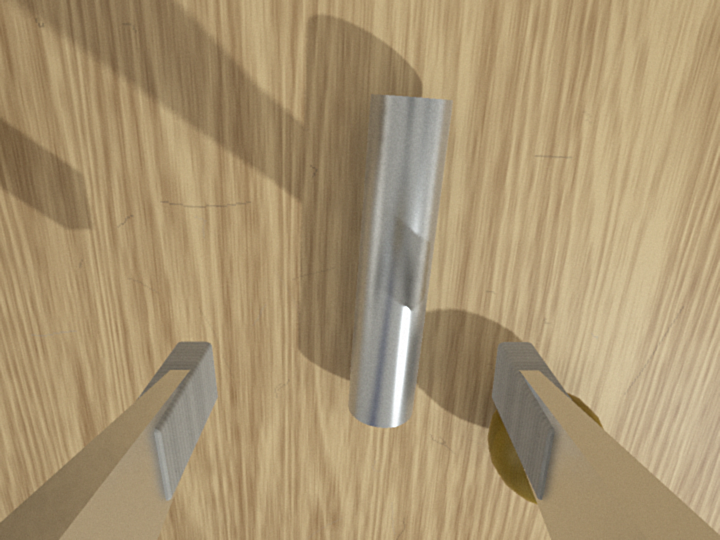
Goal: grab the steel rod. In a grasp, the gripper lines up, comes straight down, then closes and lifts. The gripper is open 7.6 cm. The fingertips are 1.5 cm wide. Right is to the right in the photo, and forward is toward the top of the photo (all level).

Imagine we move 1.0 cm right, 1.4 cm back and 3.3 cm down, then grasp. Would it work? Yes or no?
Yes

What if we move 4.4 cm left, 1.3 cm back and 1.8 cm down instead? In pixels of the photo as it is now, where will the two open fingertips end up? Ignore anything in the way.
[94, 375] and [335, 376]
